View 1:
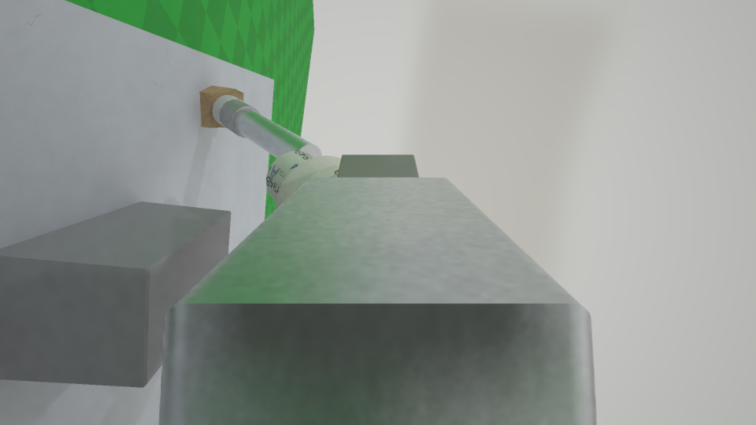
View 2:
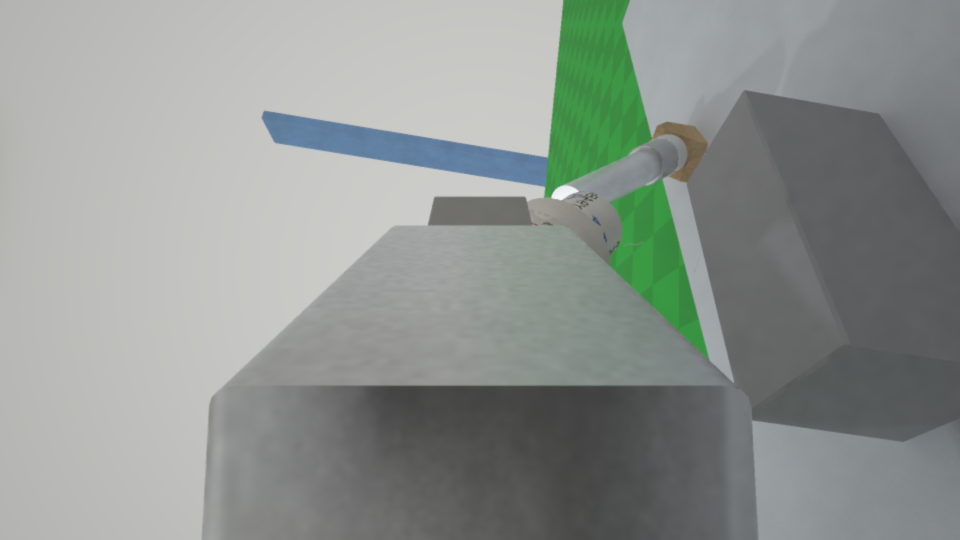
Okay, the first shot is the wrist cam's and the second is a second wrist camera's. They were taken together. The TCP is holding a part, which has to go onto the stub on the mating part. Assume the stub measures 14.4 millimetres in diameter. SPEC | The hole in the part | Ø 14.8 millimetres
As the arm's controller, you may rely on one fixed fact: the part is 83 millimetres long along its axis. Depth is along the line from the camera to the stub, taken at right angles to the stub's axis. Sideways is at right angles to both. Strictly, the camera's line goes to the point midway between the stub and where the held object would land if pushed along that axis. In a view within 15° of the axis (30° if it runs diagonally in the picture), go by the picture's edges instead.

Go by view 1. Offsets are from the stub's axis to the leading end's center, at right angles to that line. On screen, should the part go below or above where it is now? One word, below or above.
above

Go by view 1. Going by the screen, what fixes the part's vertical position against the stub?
Bring it higher

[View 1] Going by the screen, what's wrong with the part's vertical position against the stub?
It's low

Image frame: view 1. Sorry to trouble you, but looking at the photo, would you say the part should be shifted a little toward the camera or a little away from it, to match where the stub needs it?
away

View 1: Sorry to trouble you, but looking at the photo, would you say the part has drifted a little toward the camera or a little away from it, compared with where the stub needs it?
toward

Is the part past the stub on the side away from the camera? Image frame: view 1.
No

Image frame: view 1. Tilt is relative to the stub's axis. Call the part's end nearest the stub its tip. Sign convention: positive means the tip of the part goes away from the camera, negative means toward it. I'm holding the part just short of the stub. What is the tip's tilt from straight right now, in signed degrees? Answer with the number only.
5

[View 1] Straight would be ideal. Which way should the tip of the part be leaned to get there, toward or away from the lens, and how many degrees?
Toward the lens, 5°
